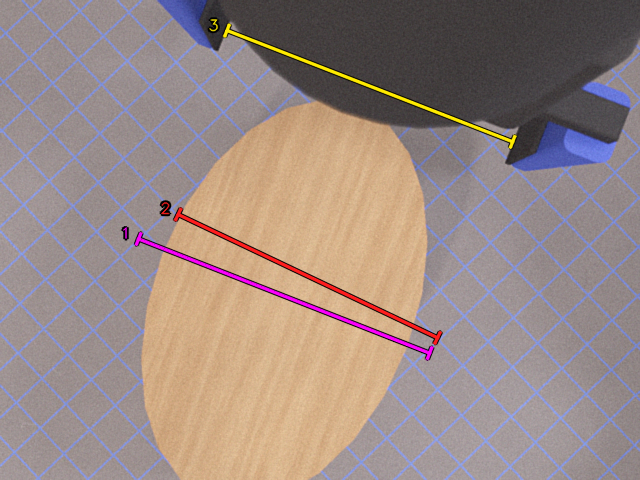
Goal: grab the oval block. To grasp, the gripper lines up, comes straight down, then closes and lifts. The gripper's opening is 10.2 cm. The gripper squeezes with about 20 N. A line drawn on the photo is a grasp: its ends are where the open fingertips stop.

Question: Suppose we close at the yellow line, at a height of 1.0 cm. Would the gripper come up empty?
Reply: Yes
